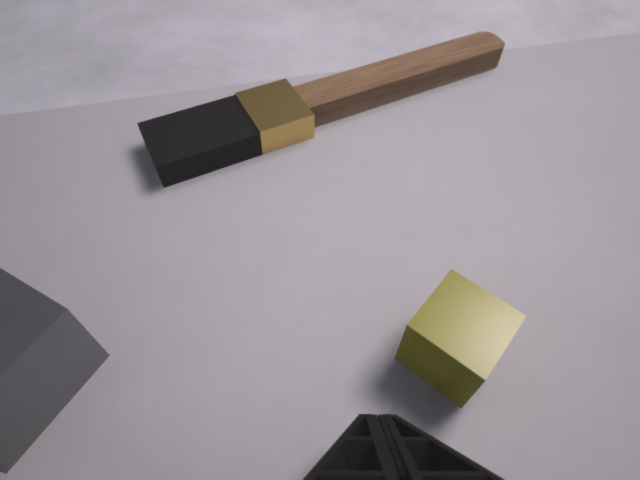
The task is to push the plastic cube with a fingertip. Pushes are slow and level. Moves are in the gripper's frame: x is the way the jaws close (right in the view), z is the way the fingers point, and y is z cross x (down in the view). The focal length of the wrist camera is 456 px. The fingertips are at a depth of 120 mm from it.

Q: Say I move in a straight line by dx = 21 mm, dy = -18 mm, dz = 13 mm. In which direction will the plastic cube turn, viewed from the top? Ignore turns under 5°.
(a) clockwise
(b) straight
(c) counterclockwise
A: b
